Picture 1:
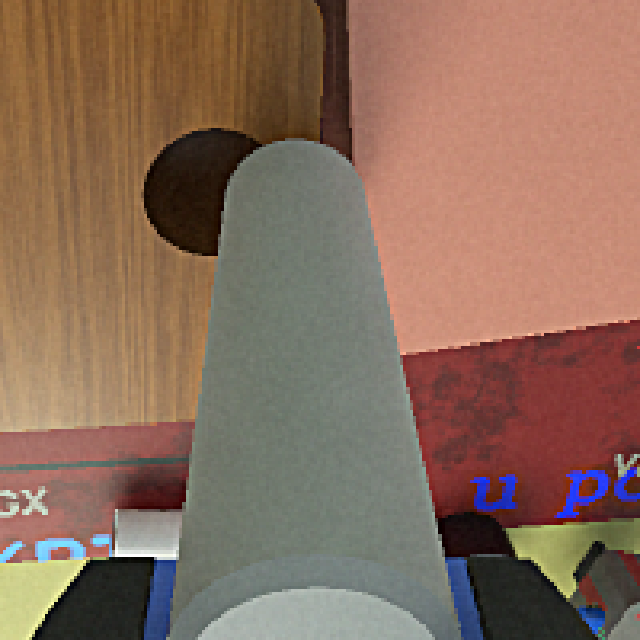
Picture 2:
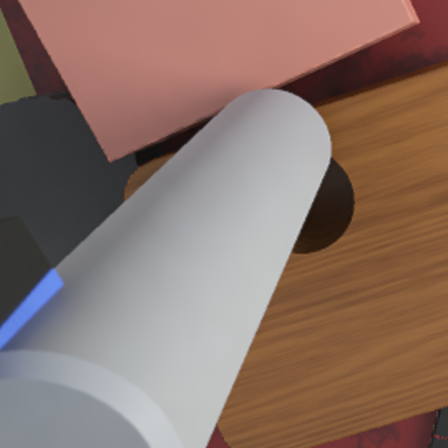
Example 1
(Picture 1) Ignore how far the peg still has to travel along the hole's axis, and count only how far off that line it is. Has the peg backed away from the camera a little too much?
Yes

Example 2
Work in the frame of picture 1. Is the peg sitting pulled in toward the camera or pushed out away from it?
Pushed out away from the camera, 5 mm.

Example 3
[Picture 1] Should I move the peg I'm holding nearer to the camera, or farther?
I should move it nearer.

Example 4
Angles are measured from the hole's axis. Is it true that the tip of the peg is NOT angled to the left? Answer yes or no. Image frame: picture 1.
yes

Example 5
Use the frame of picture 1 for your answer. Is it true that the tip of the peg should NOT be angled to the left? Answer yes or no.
no

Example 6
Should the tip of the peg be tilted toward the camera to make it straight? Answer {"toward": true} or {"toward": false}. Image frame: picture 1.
{"toward": true}

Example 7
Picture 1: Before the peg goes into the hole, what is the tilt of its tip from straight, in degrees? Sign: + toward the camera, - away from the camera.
-5°

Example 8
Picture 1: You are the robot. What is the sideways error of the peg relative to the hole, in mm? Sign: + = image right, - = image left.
+16 mm

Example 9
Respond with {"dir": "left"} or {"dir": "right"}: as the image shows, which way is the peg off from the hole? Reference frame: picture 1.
{"dir": "right"}

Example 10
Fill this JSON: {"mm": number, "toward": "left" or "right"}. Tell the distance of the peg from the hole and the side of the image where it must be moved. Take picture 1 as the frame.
{"mm": 16, "toward": "left"}
